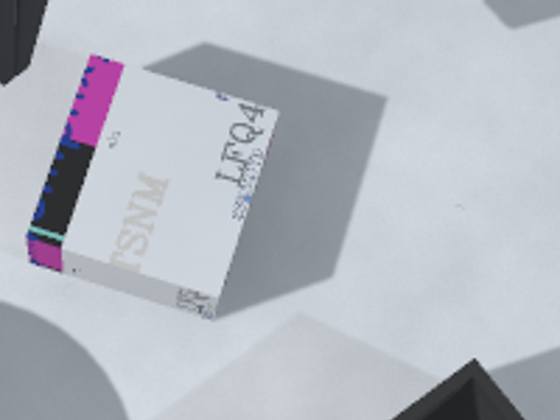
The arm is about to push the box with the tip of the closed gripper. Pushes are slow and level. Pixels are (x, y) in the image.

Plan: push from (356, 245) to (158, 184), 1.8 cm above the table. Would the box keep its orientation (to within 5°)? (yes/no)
yes
